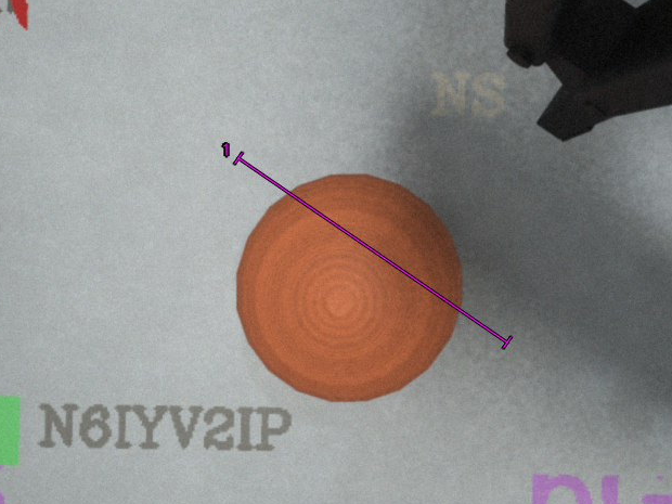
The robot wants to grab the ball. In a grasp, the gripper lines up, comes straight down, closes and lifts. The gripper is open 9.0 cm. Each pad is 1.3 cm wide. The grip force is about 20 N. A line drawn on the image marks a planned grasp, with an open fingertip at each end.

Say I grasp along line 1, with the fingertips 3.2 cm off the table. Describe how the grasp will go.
It's held firmly, and lifts cleanly.
